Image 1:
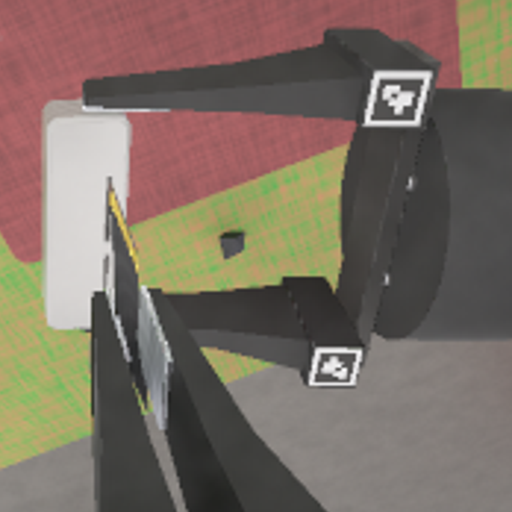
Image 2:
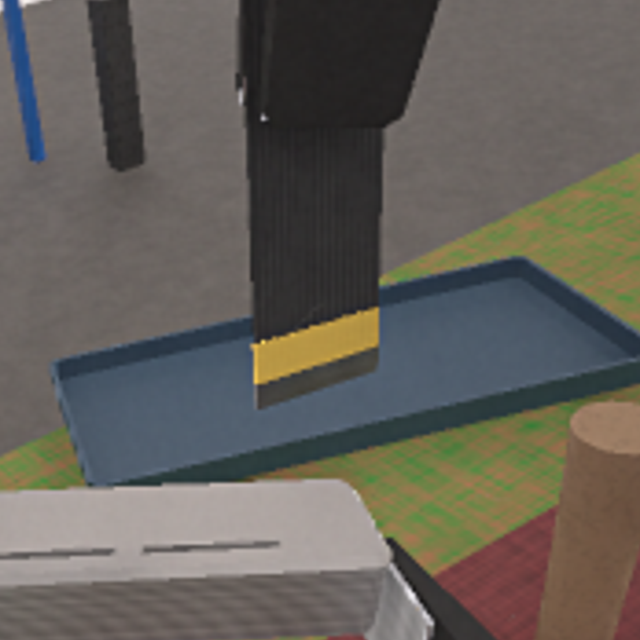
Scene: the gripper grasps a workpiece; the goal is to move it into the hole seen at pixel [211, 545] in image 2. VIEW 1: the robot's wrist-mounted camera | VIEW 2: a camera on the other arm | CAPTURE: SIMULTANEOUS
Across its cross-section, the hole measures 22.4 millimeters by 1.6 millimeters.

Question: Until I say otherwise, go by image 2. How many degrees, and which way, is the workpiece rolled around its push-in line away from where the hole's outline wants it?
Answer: 20° counterclockwise.
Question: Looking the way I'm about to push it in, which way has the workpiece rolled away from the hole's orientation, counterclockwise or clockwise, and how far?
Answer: Counterclockwise, 20°.
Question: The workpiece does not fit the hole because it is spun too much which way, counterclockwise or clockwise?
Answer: counterclockwise
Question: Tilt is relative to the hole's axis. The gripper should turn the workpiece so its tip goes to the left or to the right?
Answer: So the tip goes to the left.
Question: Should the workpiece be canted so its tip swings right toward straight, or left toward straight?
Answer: Left
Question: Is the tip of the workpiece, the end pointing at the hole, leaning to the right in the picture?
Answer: Yes
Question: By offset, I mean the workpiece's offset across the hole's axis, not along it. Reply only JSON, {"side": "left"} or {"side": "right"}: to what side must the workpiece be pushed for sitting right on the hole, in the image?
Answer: {"side": "left"}
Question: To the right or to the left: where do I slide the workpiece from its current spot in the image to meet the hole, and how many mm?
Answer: To the left, 11.9 mm
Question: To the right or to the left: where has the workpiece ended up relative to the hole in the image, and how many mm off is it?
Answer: To the right, 11.9 mm
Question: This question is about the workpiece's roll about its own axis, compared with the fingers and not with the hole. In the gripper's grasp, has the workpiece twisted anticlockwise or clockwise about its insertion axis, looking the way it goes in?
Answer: Anticlockwise
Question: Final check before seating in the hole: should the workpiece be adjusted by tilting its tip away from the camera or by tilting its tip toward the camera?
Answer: It should be adjusted by tilting its tip 4° away from the camera.
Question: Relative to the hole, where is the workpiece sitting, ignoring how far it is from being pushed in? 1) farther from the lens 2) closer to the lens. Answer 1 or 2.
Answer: 1
